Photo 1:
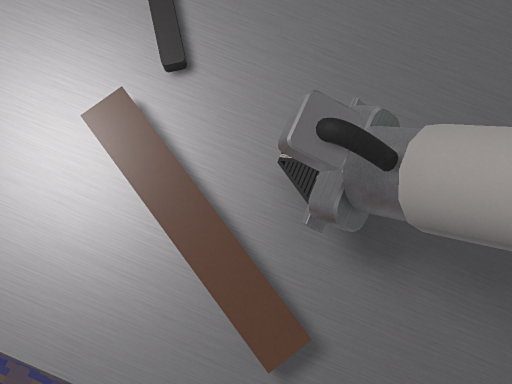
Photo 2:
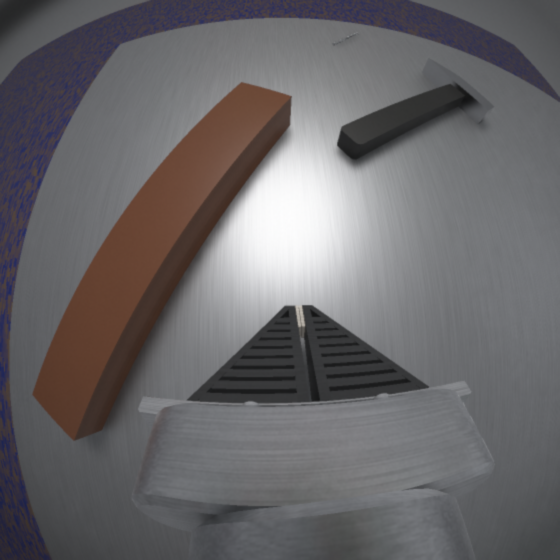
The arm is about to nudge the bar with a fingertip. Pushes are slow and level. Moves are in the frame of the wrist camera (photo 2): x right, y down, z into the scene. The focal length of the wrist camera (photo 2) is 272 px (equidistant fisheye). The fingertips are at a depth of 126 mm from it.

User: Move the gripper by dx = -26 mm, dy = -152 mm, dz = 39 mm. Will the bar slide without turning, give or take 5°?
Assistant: No.

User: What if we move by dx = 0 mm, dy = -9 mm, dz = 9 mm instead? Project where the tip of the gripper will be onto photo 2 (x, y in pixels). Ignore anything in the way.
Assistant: [297, 291]

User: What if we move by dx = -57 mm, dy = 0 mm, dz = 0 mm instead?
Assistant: [181, 309]

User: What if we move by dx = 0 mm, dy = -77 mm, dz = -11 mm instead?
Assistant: [298, 144]
